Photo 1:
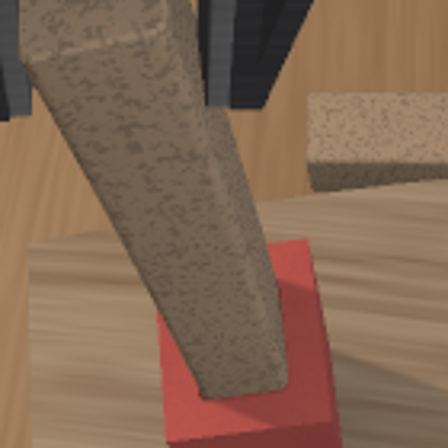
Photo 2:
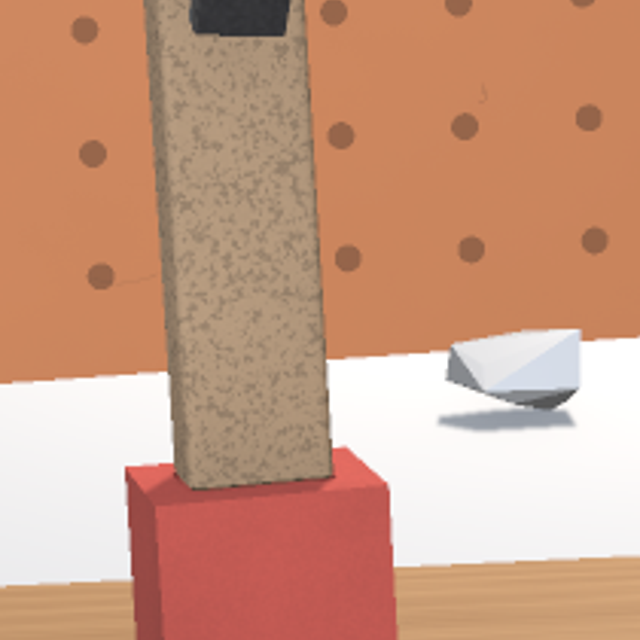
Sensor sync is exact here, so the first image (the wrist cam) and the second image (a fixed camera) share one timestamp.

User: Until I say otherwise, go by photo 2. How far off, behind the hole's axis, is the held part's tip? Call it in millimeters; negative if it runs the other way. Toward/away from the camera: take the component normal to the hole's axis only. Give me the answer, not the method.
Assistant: -0.2

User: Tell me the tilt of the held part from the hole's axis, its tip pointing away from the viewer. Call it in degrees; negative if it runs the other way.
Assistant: 0

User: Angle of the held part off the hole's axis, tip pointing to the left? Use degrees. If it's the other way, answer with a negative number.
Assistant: 0
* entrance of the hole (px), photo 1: [238, 336]
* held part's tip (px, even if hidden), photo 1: [240, 336]
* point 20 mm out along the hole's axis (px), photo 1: [217, 281]
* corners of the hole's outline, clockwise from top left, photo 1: [188, 285], [277, 272], [291, 391], [198, 404]
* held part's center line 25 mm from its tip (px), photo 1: [212, 266]
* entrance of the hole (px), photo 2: [253, 475]
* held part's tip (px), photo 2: [253, 474]
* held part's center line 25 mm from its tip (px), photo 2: [243, 314]
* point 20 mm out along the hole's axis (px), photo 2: [245, 347]
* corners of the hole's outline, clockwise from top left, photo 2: [170, 471], [316, 458], [339, 479], [188, 493]
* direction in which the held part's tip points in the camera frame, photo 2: [0.07, 0.99, 0.11]
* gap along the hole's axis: 0.2 mm
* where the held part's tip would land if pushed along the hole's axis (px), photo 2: [253, 476]
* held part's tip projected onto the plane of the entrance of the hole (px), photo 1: [240, 336]
